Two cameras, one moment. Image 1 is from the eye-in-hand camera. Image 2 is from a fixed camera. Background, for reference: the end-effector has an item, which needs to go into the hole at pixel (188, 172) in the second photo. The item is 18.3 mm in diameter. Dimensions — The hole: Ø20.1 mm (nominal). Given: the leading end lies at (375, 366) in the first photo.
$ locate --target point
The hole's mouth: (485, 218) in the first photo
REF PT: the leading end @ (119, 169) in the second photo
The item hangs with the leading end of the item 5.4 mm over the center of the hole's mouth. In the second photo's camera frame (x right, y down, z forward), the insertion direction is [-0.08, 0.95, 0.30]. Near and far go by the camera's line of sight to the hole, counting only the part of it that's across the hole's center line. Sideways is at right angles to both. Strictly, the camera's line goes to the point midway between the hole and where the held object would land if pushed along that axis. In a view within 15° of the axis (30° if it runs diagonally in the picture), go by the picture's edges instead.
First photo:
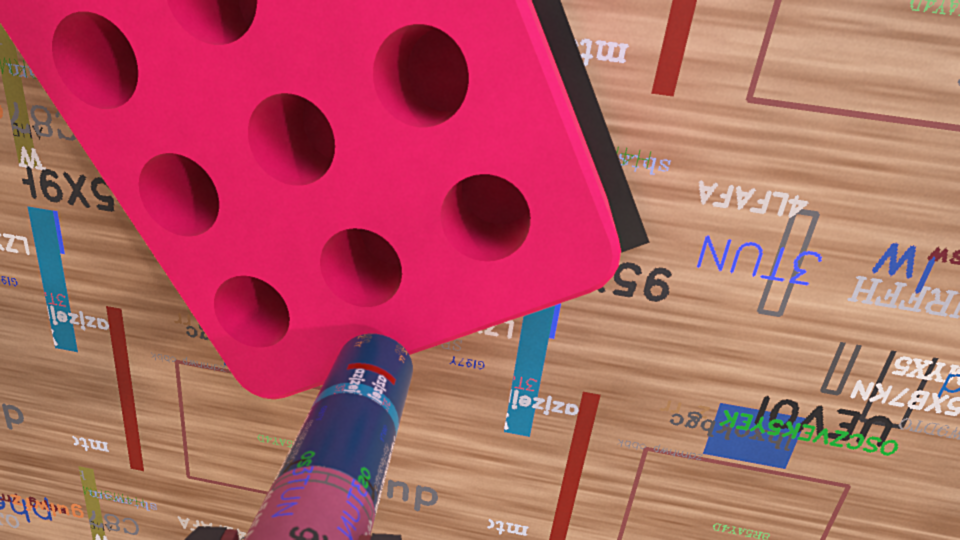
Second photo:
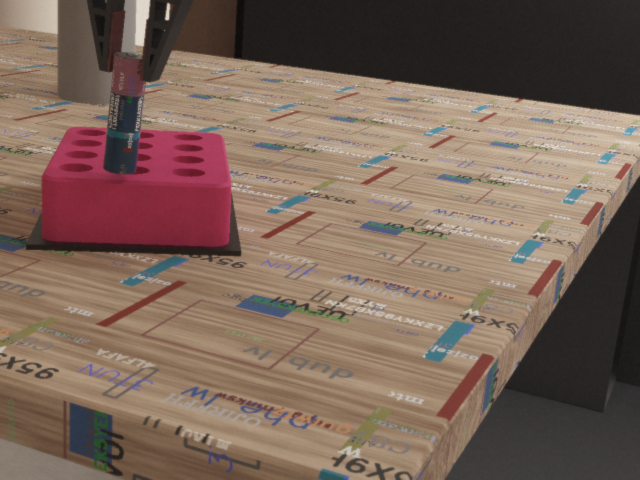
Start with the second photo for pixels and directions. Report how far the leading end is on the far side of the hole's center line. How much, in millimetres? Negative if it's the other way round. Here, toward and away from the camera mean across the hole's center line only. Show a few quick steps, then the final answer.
The second photo: leading end at (119, 169), hole at (188, 172)
The first photo: leading end at (375, 366), hole at (485, 218)
Let g be the gap along the axis, d the offset away from the second photo's camera, and s the offset to the right in the second photo
s ≈ -39.1 mm
In the second photo it looks -0.4 mm out along the axis: 0.97 g + 0.25 d + 0.01 s = -0.4
In the first photo it looks -10.1 mm across the axis (right is positive): -0.74 d + 0.67 s = -10.1
Solving: g = 5.6 mm, d = -21.8 mm
=> -21.8
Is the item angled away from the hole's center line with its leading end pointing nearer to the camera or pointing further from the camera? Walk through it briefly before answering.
If it were straight, the item would be seen about 76° from end-on
It's seen about 73° from end-on
Its rear end leans 76 - 73 = 3° nearer to the camera, so its leading end points further from the camera
=> further
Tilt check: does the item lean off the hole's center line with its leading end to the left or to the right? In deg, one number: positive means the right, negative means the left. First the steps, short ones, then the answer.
Leading end at (119, 169)
50 mm back along its center line: (128, 82)
If it were straight, that would be at (120, 81)
The difference has a component of 8.0 px to the right
At about 1.87 px/mm, that's 8.0 / 1.87 = 4.3 mm
Its rear end leans asin(4.3 / 50) = 5° that way, so its leading end points to the left
=> -5
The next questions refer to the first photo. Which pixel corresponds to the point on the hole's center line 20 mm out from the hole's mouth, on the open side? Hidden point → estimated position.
(471, 249)
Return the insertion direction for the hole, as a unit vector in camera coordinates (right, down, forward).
[0.13, -0.37, 0.92]
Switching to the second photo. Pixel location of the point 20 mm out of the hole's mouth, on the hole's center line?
(189, 139)
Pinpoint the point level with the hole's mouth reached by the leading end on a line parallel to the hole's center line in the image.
(119, 179)
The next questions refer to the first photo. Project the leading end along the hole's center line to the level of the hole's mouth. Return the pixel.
(382, 354)
